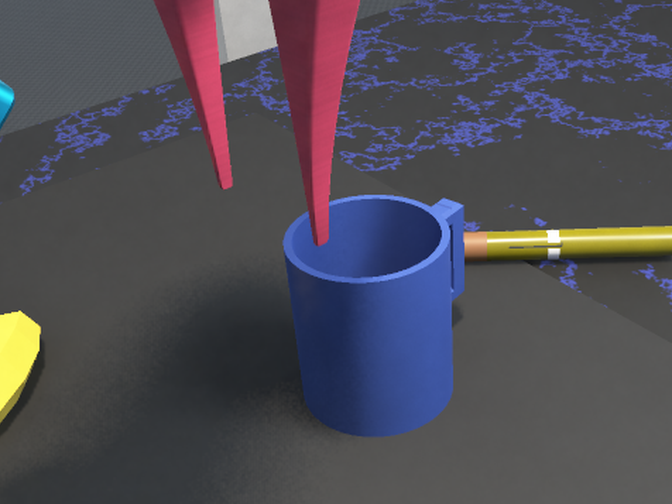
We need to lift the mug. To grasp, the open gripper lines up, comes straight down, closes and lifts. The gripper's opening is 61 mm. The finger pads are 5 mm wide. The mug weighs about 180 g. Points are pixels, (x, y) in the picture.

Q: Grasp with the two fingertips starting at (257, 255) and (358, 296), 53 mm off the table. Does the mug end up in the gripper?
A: Yes
